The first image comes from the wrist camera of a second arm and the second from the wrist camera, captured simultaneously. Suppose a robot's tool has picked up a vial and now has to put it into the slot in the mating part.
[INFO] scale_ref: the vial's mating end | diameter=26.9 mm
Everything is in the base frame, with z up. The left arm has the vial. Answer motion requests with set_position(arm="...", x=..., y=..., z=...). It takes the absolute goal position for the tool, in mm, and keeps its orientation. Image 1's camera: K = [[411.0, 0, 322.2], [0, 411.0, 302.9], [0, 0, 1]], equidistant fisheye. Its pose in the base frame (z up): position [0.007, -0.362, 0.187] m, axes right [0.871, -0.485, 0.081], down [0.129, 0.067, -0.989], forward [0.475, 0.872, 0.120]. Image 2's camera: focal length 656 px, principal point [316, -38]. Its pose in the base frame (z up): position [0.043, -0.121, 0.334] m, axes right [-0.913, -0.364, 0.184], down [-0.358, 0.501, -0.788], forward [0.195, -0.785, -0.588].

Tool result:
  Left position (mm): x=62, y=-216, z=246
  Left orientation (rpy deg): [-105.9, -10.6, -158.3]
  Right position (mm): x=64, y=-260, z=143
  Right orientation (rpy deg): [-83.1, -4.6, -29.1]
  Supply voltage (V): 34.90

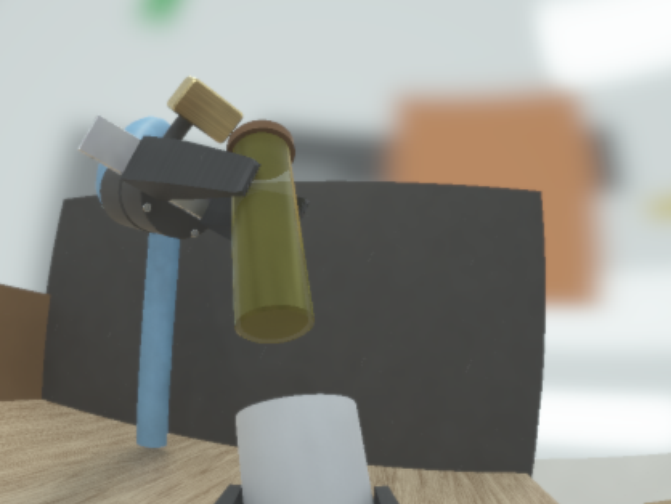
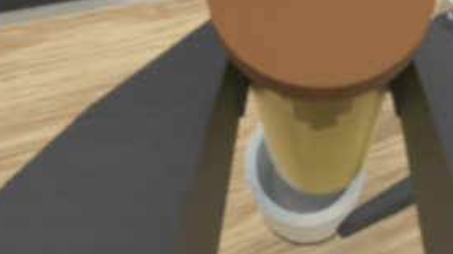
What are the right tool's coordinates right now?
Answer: x=64, y=-260, z=143

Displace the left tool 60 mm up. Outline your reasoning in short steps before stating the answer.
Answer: Now at x=62, y=-216, z=246
Move by x=0, y=0, z=60
x: 62 + 0 = 62
y: -216 + 0 = -216
z: 246 + 60 = 306
Answer: set_position(arm="left", x=62, y=-216, z=306)
